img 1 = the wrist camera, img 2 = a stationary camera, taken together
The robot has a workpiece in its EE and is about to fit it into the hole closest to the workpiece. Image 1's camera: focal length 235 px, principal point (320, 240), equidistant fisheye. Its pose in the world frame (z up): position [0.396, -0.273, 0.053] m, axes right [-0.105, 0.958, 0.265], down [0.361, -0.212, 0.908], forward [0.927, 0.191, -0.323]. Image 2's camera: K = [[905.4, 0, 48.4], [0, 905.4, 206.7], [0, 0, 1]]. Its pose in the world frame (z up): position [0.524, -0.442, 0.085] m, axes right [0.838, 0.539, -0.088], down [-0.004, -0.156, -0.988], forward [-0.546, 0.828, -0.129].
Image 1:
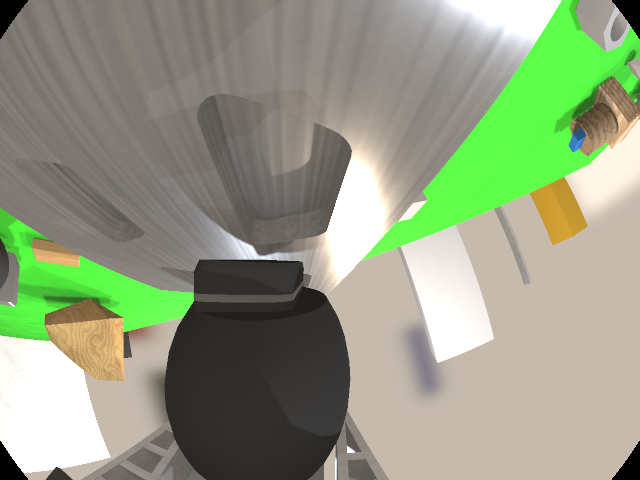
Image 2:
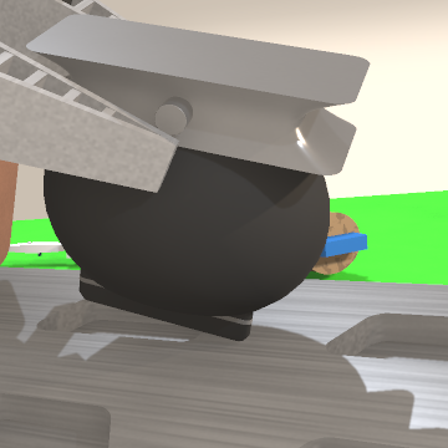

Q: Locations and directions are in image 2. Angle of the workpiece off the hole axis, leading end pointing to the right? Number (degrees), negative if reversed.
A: -14
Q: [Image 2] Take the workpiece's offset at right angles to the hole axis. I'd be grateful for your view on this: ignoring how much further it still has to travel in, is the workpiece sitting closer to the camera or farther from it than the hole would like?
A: closer
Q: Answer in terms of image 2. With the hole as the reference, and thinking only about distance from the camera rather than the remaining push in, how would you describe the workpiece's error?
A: Closer to the camera than the target
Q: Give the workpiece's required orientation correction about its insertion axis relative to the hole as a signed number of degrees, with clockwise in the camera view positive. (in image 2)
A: 6°
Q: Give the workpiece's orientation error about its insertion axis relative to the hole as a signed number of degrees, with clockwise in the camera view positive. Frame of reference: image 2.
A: -6°
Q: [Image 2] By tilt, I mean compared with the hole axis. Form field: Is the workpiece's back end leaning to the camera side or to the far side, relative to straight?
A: The back end leans 10° to the camera side.
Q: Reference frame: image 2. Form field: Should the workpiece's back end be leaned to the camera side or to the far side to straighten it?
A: The back end should be leaned 10° to the far side.
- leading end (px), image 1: (267, 260)
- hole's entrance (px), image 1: (282, 201)
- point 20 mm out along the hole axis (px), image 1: (280, 335)
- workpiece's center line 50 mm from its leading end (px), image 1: (273, 451)
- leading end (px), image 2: (169, 303)
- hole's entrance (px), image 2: (125, 316)
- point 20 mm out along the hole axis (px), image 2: (107, 234)
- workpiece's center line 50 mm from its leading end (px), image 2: (193, 77)
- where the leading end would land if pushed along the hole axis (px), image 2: (173, 328)
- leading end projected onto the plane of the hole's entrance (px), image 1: (268, 233)
